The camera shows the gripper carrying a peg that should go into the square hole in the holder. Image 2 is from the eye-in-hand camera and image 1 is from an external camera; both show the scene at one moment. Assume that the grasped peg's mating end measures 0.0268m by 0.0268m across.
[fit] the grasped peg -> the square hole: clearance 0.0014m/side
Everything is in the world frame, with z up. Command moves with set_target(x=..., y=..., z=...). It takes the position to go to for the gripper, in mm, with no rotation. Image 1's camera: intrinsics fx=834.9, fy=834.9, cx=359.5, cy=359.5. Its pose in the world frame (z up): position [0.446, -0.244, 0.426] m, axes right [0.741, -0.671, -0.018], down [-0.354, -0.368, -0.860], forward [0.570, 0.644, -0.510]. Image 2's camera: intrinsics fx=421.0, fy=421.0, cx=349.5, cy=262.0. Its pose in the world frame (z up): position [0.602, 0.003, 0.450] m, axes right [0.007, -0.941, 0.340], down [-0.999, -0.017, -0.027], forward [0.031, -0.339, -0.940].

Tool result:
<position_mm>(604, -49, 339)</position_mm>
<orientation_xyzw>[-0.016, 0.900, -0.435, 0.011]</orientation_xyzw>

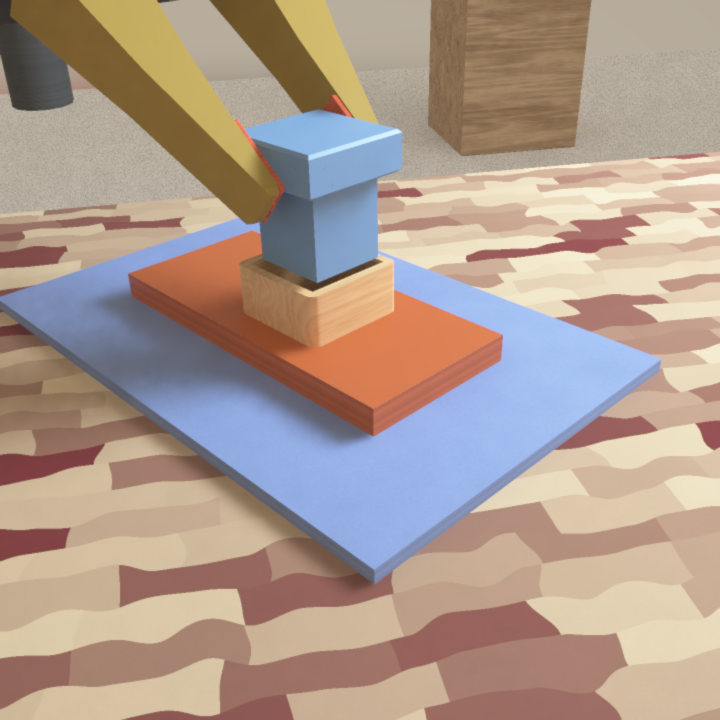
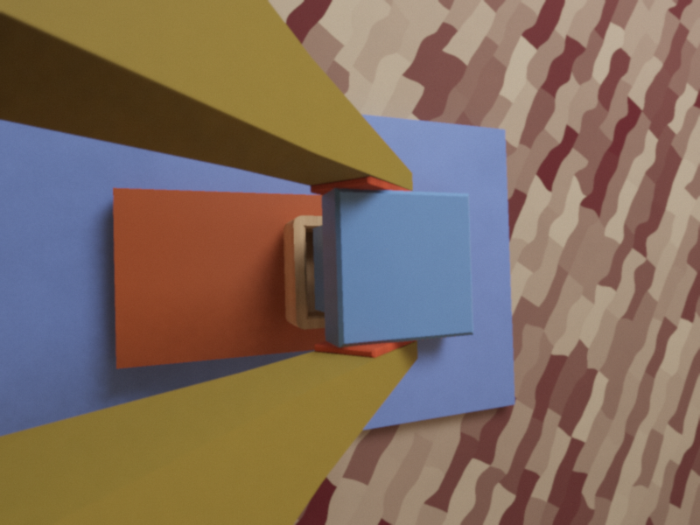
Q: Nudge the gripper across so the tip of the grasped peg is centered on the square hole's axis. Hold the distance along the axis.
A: set_target(x=603, y=-48, z=339)
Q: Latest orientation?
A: [-0.016, 0.900, -0.435, 0.011]
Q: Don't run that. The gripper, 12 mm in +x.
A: set_target(x=616, y=-49, z=339)
